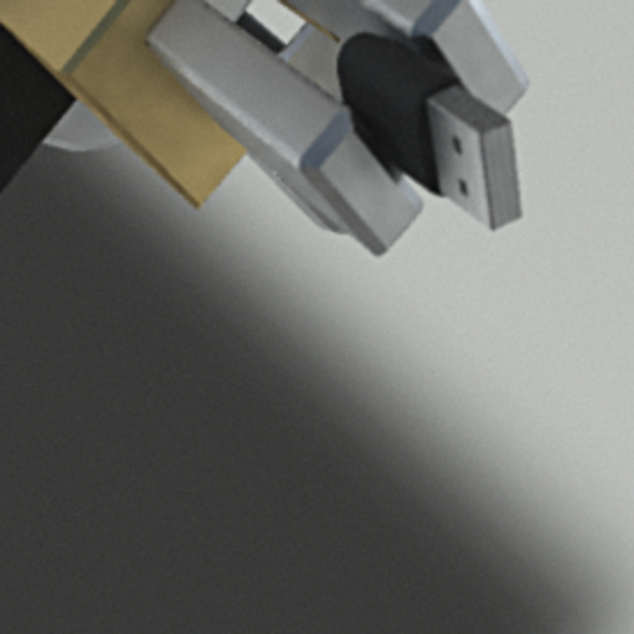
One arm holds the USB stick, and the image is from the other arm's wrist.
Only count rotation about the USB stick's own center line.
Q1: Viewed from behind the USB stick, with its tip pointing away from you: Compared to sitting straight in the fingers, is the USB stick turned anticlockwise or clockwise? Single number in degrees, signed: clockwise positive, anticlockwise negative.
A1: -27

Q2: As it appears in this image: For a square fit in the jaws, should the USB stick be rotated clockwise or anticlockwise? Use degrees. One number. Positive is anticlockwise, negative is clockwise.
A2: 27
